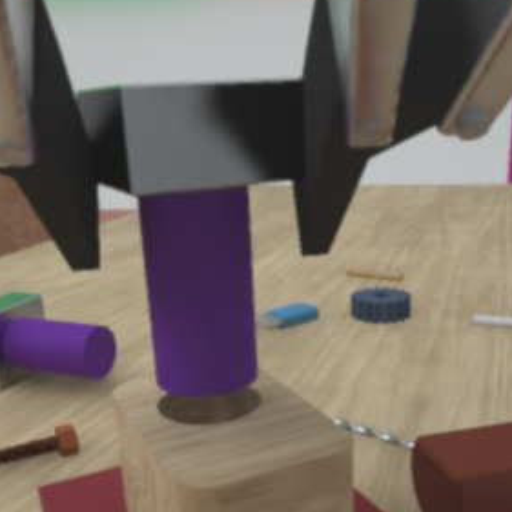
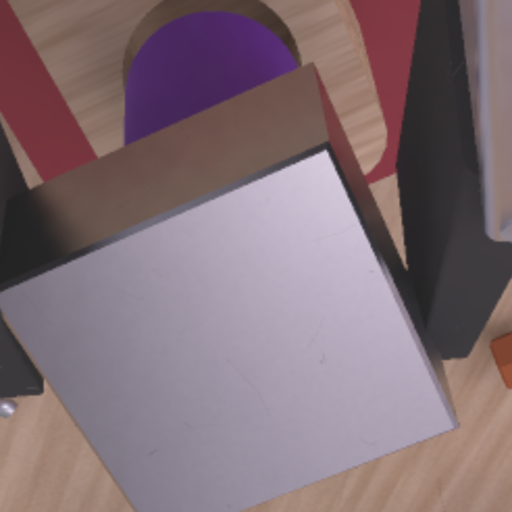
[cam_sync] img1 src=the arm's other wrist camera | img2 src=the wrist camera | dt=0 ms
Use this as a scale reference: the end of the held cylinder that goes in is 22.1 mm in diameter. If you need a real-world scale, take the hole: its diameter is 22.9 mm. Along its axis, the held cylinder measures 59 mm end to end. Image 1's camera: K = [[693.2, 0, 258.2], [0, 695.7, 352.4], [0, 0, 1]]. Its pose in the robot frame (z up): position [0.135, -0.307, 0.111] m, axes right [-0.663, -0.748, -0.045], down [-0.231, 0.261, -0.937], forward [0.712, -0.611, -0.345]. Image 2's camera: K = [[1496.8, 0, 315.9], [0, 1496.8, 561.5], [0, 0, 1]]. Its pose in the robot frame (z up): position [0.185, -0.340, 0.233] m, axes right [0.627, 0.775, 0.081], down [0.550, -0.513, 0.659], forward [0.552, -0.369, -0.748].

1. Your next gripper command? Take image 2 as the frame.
It's lined up and straight, so guide it straight in.
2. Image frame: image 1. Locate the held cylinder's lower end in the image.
(207, 376)
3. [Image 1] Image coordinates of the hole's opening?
(209, 401)
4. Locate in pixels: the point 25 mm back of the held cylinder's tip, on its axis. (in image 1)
(198, 262)
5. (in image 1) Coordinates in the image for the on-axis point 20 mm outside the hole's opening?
(202, 314)
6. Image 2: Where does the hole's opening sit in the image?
(212, 77)
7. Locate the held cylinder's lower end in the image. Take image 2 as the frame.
(214, 99)
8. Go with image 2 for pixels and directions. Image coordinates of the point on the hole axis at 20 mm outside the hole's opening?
(217, 148)
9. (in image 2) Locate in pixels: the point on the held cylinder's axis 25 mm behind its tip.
(221, 195)
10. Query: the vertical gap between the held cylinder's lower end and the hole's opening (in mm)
6 mm
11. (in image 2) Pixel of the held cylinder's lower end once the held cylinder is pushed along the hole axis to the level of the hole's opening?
(213, 79)
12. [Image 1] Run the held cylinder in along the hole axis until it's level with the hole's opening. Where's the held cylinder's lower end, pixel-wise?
(209, 401)
